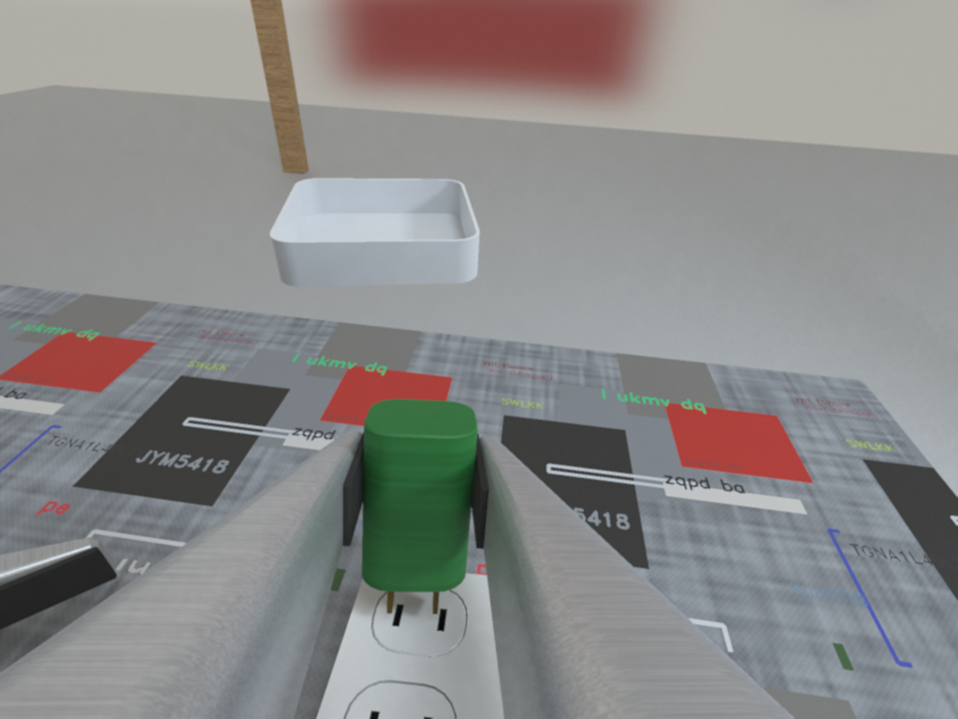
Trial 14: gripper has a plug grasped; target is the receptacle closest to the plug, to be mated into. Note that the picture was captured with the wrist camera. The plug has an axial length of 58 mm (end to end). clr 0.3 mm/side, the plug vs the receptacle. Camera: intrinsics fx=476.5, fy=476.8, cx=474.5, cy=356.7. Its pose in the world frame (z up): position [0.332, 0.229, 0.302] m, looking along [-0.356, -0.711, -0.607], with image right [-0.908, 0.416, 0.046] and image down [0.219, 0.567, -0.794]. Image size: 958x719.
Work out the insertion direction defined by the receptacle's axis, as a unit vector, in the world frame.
[0.10, 0.18, -0.98]

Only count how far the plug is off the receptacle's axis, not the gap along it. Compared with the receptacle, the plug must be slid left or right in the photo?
Right

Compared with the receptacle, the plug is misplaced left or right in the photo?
Left

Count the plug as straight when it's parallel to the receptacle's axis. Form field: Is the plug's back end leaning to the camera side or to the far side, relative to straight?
The back end leans 11° to the far side.

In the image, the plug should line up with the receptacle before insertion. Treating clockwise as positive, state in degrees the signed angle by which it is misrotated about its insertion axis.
-7°

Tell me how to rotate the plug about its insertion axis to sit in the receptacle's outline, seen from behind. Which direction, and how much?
Clockwise, 7 degrees

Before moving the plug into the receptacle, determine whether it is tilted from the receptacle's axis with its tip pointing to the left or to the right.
Left

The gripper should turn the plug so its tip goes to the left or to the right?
So the tip goes to the right.

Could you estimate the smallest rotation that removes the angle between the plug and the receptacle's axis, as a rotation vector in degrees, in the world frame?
[-10, 5, 0]

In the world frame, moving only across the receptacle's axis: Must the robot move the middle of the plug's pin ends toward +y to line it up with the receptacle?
Yes

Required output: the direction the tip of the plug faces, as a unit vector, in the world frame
[0.19, 0.34, -0.92]

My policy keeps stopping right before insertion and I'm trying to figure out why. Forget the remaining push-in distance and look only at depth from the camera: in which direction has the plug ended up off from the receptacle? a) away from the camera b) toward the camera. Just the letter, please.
a

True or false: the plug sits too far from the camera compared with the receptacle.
True

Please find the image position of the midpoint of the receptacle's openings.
[420, 617]

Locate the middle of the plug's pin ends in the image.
[412, 606]

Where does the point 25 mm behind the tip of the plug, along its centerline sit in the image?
[416, 529]

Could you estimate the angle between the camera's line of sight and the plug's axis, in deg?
48

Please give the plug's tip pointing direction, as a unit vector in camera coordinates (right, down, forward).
[-0.07, 0.97, 0.25]

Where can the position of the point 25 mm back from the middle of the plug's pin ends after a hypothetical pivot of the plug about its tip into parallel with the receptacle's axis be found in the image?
[413, 542]

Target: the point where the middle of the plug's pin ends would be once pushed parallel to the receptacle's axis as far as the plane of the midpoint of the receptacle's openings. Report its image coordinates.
[412, 612]

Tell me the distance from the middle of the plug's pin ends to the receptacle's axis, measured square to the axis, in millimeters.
2.6
